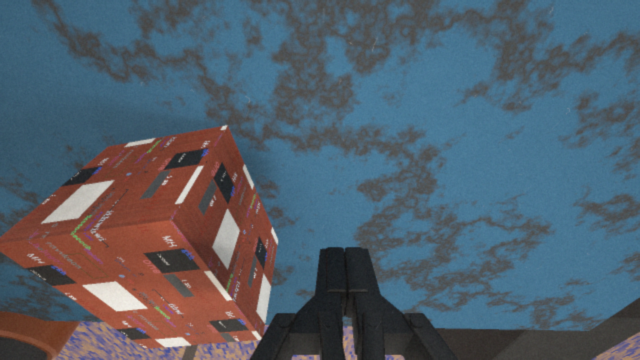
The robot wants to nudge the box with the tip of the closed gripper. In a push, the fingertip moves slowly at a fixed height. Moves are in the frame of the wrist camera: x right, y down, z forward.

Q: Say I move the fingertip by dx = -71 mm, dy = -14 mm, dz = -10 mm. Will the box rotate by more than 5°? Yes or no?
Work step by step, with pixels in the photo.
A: The push goes from (343, 261) to (178, 237).
In the photo, it goes mostly left.
The center of mass is at (184, 241). Projected to the push's height, it's at (164, 281).
The push's line passes above the center of mass.
Pushing left, above the center of mass, turns it counterclockwise.
Answer: Yes
